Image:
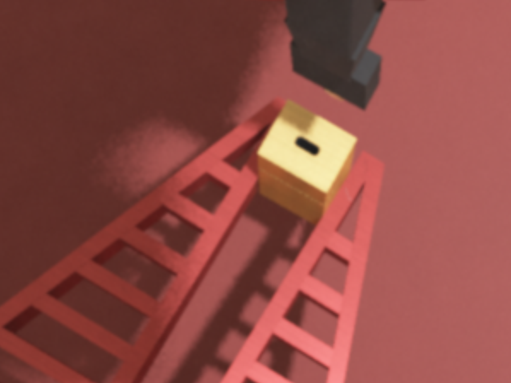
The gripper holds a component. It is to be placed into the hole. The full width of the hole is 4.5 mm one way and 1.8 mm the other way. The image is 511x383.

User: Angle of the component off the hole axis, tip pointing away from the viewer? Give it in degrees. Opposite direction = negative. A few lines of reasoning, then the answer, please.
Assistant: If it were straight, the component would be seen about 22° from end-on
It's seen about 21° from end-on
Its back end leans 22 - 21 = 1° toward the viewer, so its tip points away from the viewer
Final answer: 1
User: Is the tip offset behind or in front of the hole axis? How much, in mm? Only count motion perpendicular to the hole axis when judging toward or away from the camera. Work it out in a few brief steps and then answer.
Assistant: Tip at (336, 95), hole at (307, 145)
Gap along the axis ≈ 27.1 mm
Pushed straight in, it lands at (327, 155)
Its miss has a component of 6.1 px toward the viewer
Scale that way ≈ 5.53 px/mm
Offset = 6.1 / 5.53 = 1.1 mm
Final answer: In front, 1.1 mm
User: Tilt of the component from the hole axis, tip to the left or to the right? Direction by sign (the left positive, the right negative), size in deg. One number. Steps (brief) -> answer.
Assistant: Tip at (336, 95)
20 mm back along its center line: (335, 38)
If it were straight, that would be at (344, 36)
The difference has a component of 9.0 px to the left
At about 7.4 px/mm, that's 9.0 / 7.4 = 1.2 mm
Its back end leans asin(1.2 / 20) = 3° that way, so its tip points to the right
Final answer: -3
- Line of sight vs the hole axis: 19°
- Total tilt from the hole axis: 4°
